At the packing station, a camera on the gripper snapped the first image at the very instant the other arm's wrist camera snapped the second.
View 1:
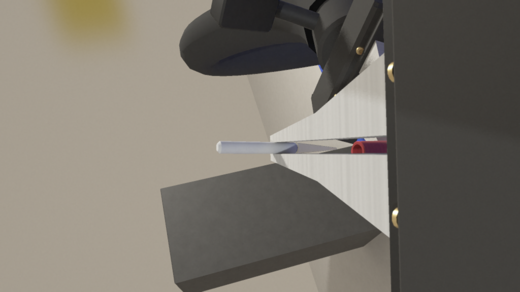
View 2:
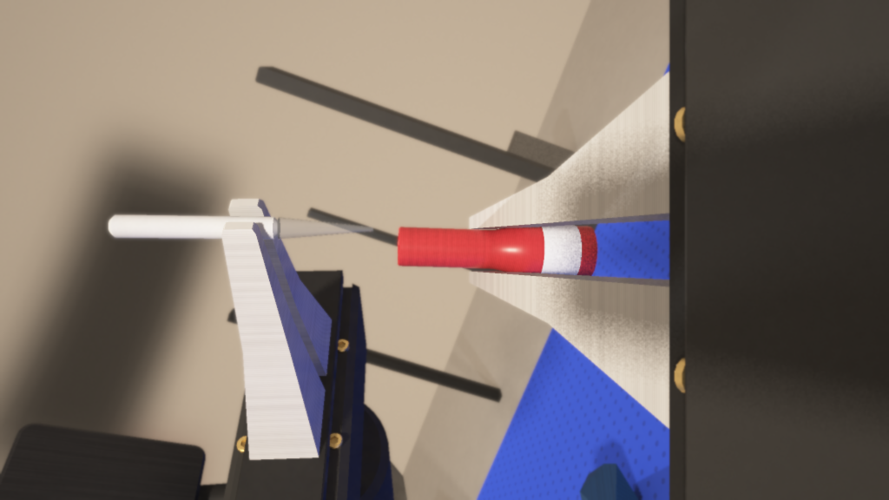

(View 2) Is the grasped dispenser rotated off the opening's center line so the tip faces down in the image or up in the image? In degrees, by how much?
up, 1.3°

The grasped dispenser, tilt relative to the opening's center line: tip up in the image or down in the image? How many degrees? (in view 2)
up, 1.3°

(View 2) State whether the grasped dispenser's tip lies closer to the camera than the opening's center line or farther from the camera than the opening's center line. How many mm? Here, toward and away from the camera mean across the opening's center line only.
closer, 6.6 mm

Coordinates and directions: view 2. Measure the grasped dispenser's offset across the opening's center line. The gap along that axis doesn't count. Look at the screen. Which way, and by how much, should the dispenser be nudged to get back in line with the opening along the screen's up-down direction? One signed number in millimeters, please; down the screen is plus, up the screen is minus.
+3.9 mm
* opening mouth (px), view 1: (357, 151)
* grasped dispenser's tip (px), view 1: (336, 148)
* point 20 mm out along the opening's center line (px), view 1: (320, 153)
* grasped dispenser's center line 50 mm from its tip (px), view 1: (235, 147)
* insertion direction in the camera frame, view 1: [0.92, -0.02, 0.40]
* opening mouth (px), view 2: (398, 246)
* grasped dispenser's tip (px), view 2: (373, 229)
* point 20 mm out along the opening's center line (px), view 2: (315, 243)
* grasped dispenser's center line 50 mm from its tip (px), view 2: (148, 226)
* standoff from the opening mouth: 6.2 mm
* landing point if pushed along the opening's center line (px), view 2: (399, 230)
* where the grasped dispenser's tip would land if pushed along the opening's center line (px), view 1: (347, 148)

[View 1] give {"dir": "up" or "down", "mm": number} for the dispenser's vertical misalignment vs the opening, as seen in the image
{"dir": "up", "mm": 1.8}

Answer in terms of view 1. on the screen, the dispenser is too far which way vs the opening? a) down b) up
b
